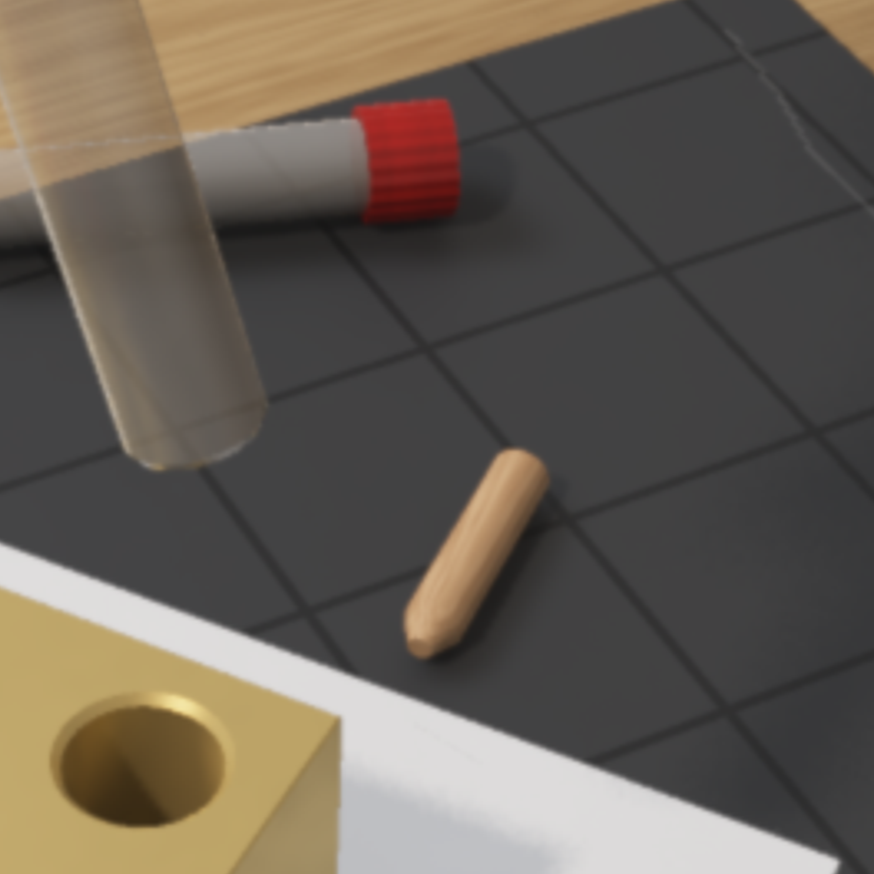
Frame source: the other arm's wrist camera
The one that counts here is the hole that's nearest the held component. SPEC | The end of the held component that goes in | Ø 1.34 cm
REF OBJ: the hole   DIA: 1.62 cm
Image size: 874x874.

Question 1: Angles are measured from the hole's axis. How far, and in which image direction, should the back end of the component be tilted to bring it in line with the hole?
15° to the right
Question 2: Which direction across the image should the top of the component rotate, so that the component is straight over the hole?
Right
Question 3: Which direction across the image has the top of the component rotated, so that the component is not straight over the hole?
Left
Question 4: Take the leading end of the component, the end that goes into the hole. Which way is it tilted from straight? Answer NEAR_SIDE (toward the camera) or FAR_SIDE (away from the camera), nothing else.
NEAR_SIDE
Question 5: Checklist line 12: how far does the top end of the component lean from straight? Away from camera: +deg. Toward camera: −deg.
11°
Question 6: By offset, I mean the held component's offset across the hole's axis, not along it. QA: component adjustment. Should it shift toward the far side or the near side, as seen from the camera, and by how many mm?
Near side, 2 mm
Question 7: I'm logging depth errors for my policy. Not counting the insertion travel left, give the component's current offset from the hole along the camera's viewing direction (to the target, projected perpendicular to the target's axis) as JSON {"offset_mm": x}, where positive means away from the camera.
{"offset_mm": 2}
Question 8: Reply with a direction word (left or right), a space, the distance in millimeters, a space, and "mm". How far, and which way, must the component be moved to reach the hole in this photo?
left 6 mm
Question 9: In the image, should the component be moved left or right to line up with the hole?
Left
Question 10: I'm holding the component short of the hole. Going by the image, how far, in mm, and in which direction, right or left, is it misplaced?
6 mm, right
